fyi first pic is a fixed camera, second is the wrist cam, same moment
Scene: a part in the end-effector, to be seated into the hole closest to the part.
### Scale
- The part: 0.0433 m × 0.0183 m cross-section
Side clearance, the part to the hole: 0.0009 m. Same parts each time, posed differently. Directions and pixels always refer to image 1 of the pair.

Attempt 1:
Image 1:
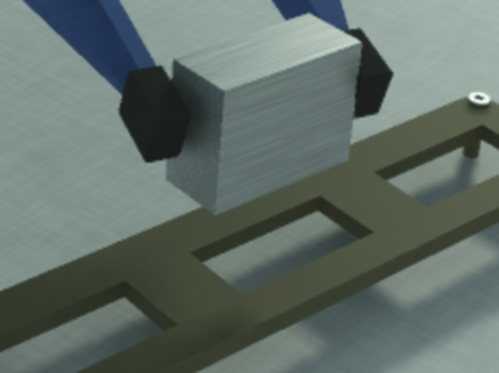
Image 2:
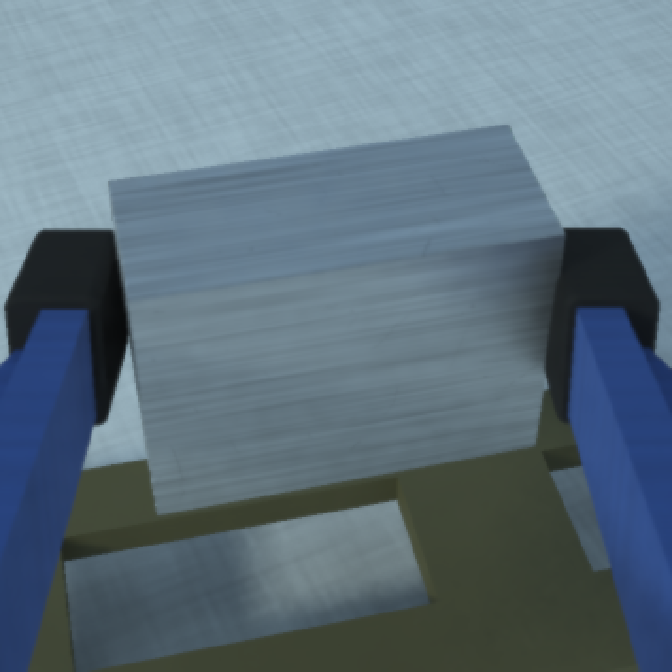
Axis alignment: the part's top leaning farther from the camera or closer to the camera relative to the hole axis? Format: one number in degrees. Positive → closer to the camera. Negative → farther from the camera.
-1
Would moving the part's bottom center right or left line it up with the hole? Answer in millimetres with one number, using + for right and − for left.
8
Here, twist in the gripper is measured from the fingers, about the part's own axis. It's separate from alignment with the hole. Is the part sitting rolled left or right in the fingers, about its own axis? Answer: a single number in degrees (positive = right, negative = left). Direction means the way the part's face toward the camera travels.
13
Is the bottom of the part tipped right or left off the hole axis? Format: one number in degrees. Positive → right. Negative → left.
0
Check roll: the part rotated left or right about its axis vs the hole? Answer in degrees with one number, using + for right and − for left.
0
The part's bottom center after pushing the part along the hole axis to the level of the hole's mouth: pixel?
(250, 257)
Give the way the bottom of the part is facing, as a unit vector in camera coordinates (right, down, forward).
[-0.04, 0.92, 0.39]

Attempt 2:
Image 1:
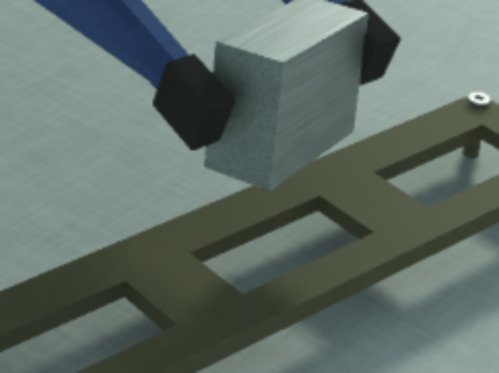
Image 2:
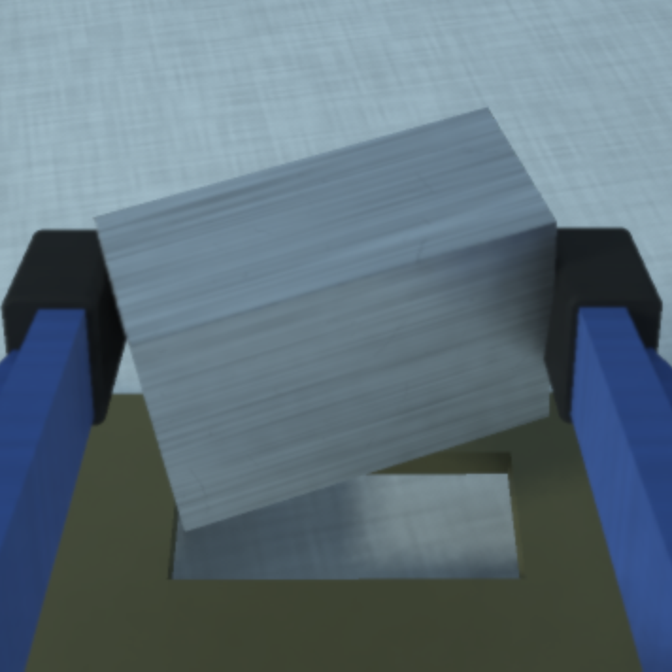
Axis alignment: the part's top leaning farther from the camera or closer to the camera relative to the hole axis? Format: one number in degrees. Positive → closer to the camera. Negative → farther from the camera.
-6
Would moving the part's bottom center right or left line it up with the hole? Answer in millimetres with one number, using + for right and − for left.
3
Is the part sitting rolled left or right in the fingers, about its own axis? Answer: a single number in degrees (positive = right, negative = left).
17
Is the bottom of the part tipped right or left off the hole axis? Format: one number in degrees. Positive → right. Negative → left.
-1
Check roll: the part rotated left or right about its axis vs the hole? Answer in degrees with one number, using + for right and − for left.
17
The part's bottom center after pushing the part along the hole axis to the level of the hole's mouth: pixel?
(272, 234)
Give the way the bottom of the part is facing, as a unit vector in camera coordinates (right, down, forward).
[-0.07, 0.95, 0.31]
